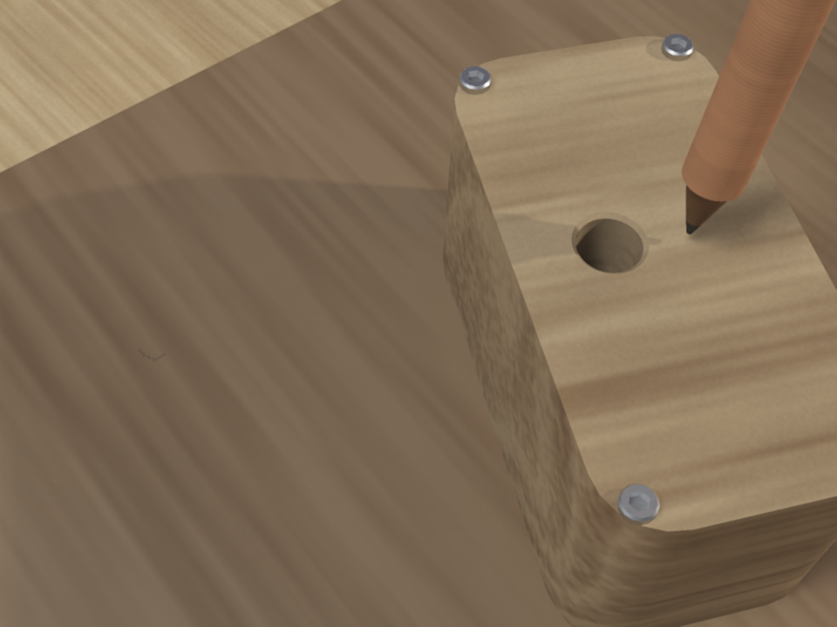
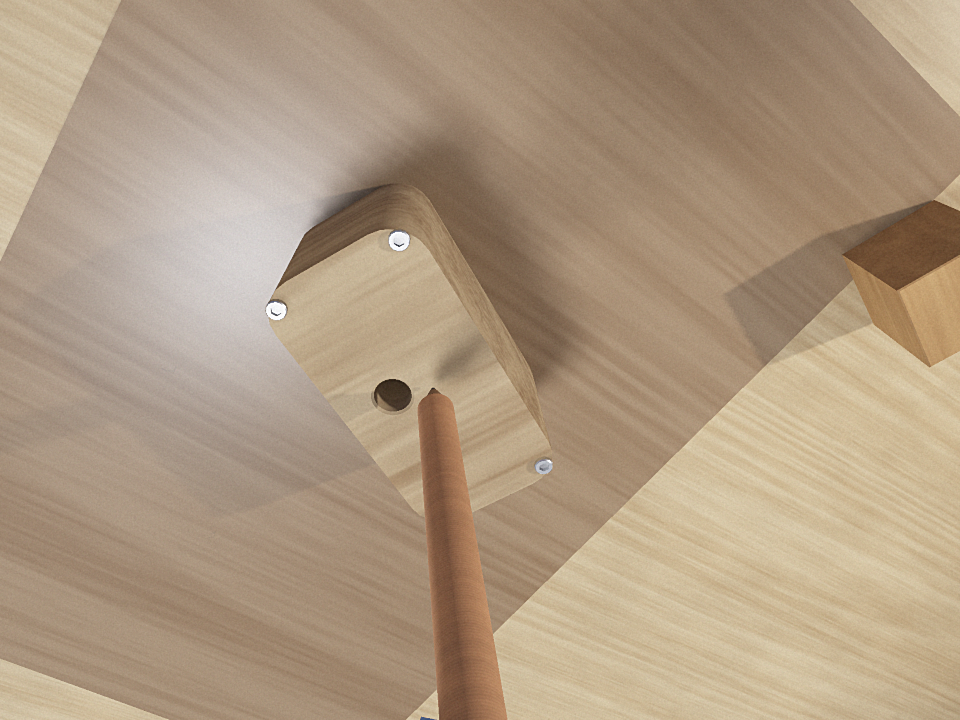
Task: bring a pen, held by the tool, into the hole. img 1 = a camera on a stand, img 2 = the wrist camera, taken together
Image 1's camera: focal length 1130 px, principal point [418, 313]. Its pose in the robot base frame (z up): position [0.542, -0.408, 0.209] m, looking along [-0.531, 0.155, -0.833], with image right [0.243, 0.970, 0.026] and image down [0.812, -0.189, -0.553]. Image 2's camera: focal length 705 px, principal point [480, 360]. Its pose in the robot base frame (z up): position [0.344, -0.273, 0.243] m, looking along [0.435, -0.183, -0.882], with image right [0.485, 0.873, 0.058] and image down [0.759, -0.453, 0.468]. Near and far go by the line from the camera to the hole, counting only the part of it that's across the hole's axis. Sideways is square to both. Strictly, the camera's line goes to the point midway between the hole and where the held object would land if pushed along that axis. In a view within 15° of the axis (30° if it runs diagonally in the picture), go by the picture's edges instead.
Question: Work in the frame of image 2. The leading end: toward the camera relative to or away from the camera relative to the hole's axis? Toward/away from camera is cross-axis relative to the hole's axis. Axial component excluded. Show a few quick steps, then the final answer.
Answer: Image 2: leading end at [433, 388], hole at [392, 396]
Image 1: leading end at [689, 232], hole at [610, 242]
Let g be the gap along the axis, d the offset away from image 2's camera, and s the offset to the right in image 2
s ≈ 12.4 mm
In image 2 it looks -3.6 mm out along the axis: 0.52 g + 0.86 d - 0.05 s = -3.6
In image 1 it looks 5.1 mm out along the axis: 0.62 g - 0.78 d - 0.04 s = 5.1
Solving: g = 2.7 mm, d = -5.1 mm
So: toward

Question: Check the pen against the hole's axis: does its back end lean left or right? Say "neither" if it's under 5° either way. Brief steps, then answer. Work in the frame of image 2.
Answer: Leading end at [433, 388]
50 mm back along its center line: [444, 479]
If it were straight, that would be at [433, 491]
The difference has a component of 10.2 px right
At about 4.08 px/mm, that's 10.2 / 4.08 = 2.5 mm
Its back end leans asin(2.5 / 50) = 3° that way, so its leading end points left
So: neither

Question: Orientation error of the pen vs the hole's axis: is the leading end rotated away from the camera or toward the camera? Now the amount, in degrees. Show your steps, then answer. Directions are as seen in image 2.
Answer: If it were straight, the pen would be seen about 30° from end-on
It's seen about 26° from end-on
Its back end leans 30 - 26 = 4° toward the camera, so its leading end points away from the camera
So: 4° away

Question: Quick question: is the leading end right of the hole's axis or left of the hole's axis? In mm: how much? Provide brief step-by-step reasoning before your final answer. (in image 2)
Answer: Leading end at [433, 388], hole at [392, 396]
Gap along the axis ≈ 2.6 mm
Pushed straight in, it lands at [433, 384]
Its miss has a component of 39.7 px right
Scale that way ≈ 3.21 px/mm
Offset = 39.7 / 3.21 = 12.4 mm
So: 12.4 mm right

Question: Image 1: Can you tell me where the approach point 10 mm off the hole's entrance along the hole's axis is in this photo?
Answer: [620, 206]

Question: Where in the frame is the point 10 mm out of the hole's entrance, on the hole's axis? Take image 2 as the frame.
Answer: [391, 413]

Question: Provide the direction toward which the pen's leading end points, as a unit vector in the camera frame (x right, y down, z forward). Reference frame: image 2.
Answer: [-0.11, -0.40, 0.91]

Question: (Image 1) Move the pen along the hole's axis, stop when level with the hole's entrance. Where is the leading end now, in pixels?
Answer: [685, 241]

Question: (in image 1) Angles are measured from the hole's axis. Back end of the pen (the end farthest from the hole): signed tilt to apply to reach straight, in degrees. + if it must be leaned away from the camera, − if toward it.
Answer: -4°

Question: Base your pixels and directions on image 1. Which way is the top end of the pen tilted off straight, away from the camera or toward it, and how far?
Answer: Away from the camera, 4 degrees

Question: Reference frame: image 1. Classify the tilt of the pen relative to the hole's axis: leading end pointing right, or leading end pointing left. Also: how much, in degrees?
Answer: 3° left

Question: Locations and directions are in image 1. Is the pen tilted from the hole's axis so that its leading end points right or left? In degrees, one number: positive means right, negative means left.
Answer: -3
